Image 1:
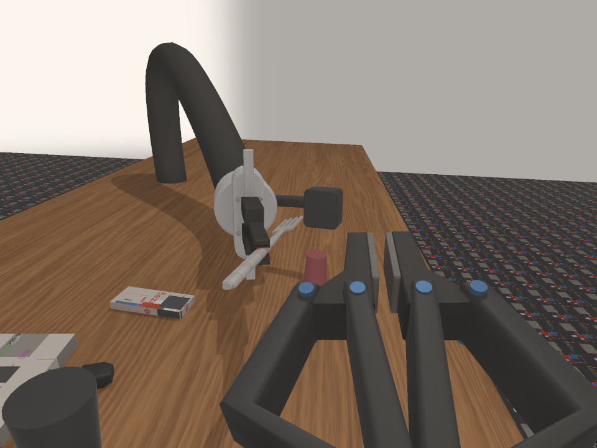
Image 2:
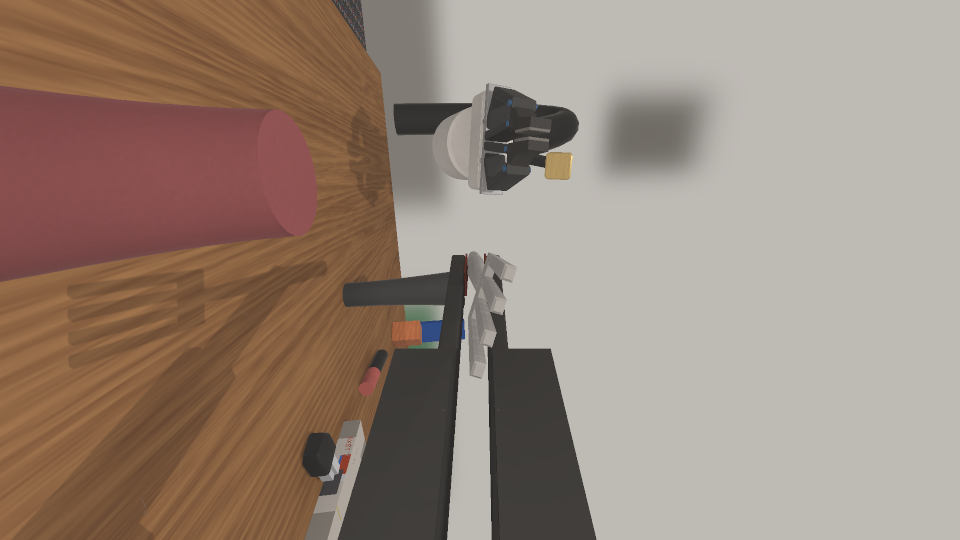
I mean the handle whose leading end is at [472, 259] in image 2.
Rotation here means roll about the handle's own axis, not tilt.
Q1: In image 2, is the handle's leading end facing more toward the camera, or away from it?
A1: Away
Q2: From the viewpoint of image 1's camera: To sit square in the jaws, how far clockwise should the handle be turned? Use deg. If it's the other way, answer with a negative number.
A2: 17
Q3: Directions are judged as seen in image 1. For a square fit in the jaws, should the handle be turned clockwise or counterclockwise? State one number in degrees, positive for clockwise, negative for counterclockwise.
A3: 17
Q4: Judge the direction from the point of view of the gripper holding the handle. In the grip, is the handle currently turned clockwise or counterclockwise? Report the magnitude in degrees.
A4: 17 degrees clockwise
